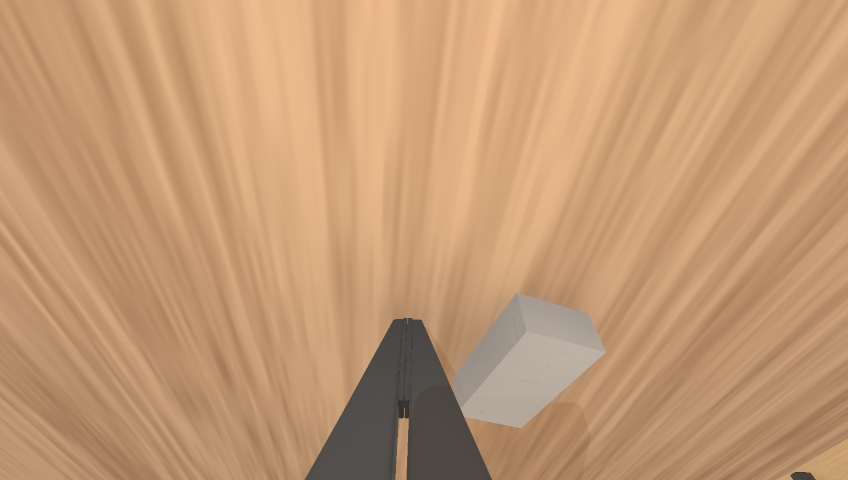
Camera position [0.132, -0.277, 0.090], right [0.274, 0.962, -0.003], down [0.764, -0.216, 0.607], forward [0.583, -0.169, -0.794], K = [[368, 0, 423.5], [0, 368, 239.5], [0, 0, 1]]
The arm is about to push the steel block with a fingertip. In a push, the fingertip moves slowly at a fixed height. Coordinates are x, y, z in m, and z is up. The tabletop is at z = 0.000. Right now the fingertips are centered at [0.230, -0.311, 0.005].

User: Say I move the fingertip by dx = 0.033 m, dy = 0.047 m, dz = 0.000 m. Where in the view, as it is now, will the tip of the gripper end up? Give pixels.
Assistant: [549, 360]

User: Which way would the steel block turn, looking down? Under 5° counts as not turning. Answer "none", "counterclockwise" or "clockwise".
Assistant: clockwise
